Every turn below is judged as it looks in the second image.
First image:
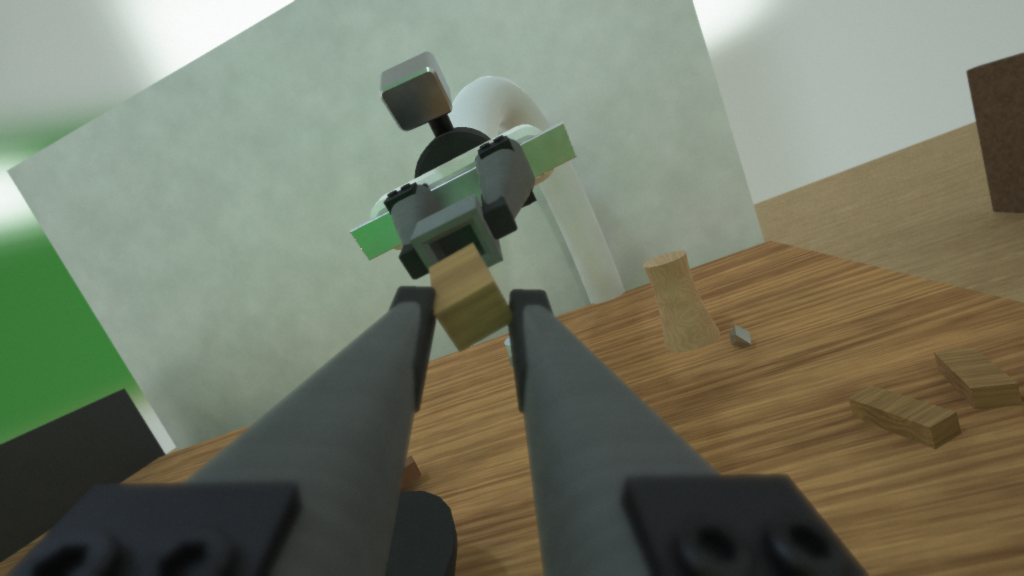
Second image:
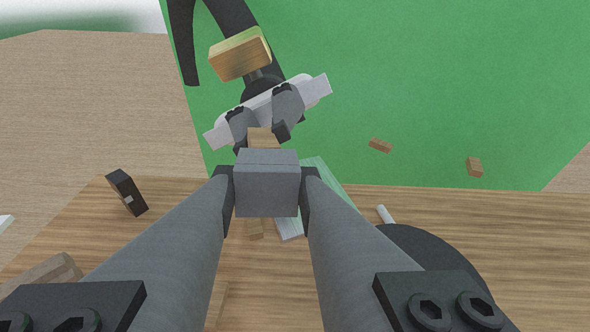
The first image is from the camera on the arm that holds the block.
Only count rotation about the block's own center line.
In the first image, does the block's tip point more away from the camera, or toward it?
away
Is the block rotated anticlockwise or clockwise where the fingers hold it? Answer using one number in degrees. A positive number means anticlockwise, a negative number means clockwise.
-31
